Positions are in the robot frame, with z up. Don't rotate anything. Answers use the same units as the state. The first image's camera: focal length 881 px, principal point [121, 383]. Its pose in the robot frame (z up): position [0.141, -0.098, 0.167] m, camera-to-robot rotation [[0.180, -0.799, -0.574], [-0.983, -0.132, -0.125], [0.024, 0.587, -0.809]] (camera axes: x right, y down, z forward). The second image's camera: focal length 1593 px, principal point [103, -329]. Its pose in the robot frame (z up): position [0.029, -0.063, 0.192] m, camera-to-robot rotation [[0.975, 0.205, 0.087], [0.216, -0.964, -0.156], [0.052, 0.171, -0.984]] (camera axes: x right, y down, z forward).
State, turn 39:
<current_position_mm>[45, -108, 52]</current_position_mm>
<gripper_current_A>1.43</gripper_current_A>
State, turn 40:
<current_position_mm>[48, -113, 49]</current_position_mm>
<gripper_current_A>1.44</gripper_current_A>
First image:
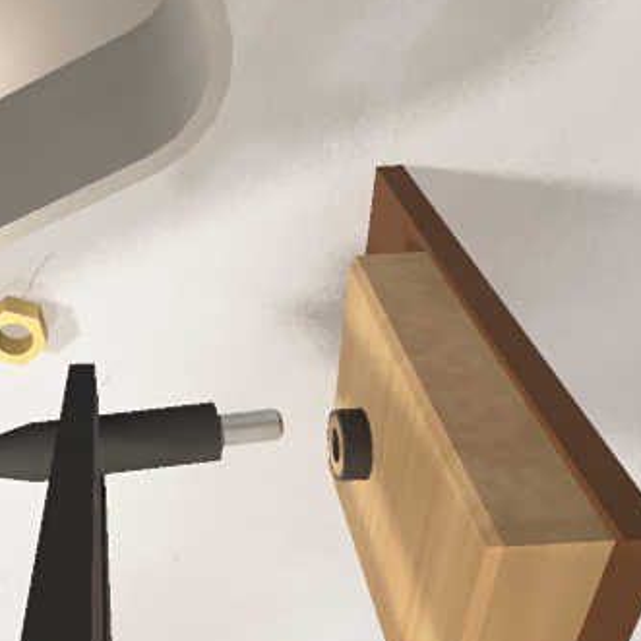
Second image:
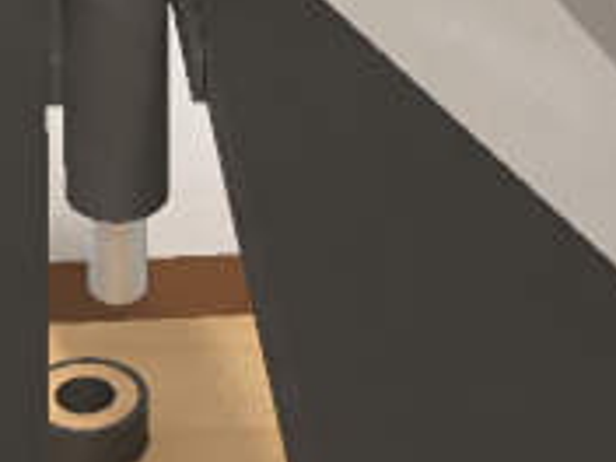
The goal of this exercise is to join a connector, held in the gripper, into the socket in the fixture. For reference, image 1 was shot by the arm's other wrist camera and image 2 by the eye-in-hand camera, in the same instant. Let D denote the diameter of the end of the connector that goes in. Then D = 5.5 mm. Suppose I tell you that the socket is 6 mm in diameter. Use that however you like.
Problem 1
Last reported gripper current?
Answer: 1.44 A

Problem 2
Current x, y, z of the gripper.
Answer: [48, -113, 49]
